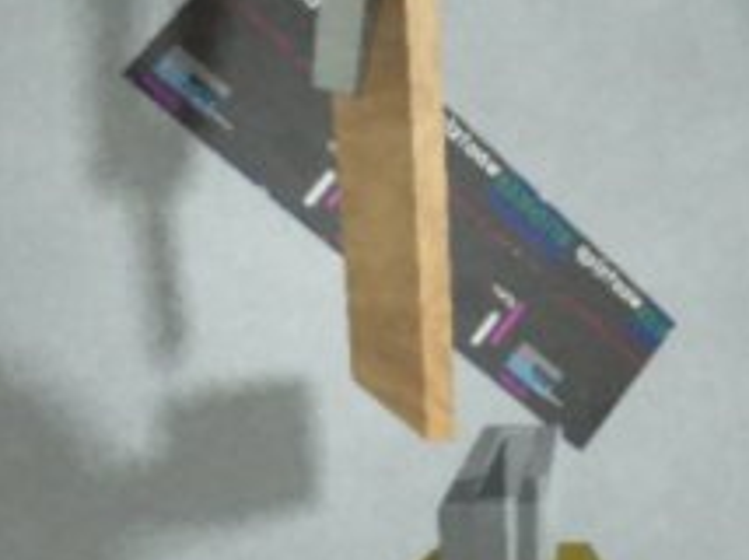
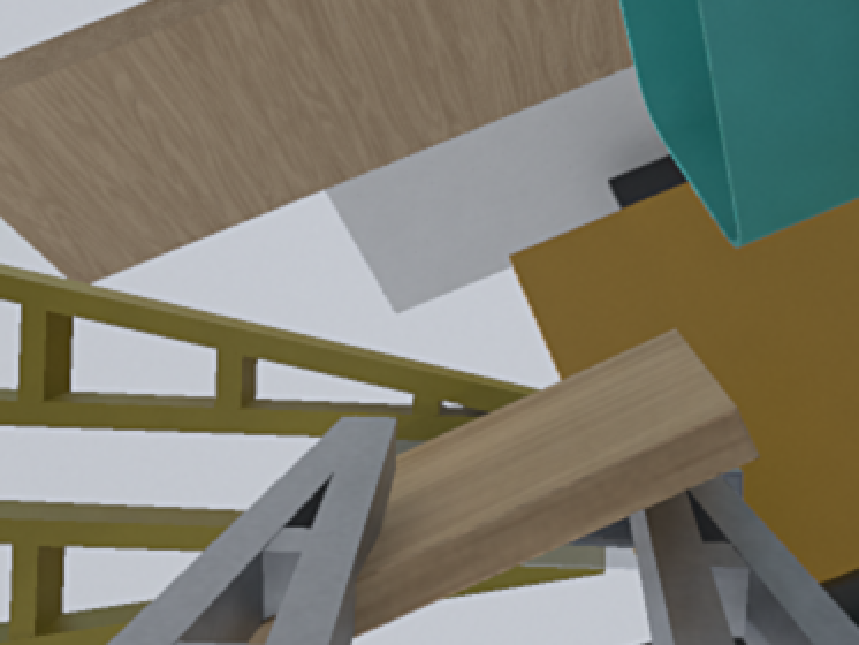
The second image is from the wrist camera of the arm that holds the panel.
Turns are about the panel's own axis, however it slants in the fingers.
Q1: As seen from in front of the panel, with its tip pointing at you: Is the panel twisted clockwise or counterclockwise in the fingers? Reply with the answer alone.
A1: Clockwise
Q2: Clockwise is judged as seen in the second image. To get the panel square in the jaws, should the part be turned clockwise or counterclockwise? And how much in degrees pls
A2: Clockwise, 27 degrees
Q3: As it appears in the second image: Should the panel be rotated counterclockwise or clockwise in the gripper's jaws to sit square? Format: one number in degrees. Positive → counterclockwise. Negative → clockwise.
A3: -27
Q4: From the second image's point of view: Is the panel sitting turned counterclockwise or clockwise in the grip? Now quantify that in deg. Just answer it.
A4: Counterclockwise, 27 degrees
